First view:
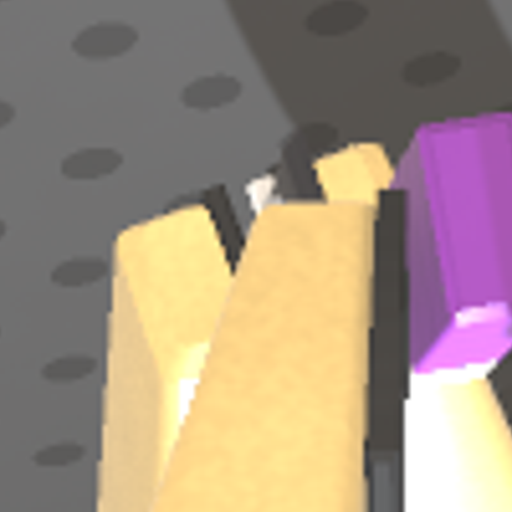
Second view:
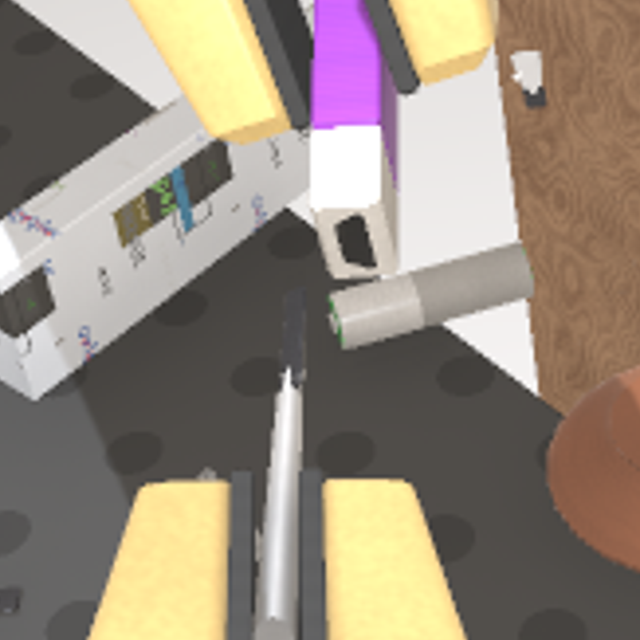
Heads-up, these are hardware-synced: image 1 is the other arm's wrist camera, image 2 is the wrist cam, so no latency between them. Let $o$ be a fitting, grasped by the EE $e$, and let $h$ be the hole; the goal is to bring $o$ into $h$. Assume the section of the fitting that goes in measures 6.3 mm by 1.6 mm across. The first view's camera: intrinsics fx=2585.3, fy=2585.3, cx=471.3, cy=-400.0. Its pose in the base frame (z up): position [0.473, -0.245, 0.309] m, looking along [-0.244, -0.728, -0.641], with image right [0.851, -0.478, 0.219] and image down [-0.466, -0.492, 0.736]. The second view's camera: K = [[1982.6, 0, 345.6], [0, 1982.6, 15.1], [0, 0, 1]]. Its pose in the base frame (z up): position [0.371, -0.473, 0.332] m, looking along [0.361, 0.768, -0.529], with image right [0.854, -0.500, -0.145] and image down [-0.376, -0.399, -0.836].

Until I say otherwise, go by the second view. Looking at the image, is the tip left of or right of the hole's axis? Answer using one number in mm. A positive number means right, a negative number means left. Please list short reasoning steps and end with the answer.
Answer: Tip at (296, 309), hole at (354, 242)
Gap along the axis ≈ 0.3 mm
Pushed straight in, it lands at (296, 305)
Its miss has a component of 57.0 px left
Scale that way ≈ 13.68 px/mm
Offset = 57.0 / 13.68 = 4.2 mm
=> -4.2

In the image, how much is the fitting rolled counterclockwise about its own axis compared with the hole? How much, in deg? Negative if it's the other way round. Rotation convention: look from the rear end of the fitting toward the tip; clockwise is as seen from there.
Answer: -10

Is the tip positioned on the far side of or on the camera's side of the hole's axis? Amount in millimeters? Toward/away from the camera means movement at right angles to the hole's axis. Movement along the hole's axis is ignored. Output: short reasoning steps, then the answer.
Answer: Tip at (296, 309), hole at (354, 242)
Gap along the axis ≈ 0.3 mm
Pushed straight in, it lands at (296, 305)
Its miss has a component of 64.4 px away from the camera
Scale that way ≈ 7.39 px/mm
Offset = 64.4 / 7.39 = 8.7 mm
=> Far side, 8.7 mm

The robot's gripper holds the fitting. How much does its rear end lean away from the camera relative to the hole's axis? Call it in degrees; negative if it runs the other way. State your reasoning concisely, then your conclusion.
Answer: If it were straight, the fitting would be seen about 59° from end-on
It's seen about 55° from end-on
Its rear end leans 59 - 55 = 4° towards the camera, so its tip points away from the camera
=> -4

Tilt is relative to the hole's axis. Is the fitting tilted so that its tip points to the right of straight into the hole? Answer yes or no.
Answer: yes

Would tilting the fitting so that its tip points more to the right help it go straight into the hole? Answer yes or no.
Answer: no
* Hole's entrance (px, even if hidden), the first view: (425, 298)
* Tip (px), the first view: (306, 179)
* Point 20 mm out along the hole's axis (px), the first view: (387, 351)
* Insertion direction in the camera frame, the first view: [0.14, -0.41, -0.90]
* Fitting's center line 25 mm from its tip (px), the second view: (275, 621)
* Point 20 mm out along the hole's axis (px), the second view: (351, 501)
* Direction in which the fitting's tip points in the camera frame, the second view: [0.04, -0.72, 0.69]
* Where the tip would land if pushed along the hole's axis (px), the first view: (306, 178)
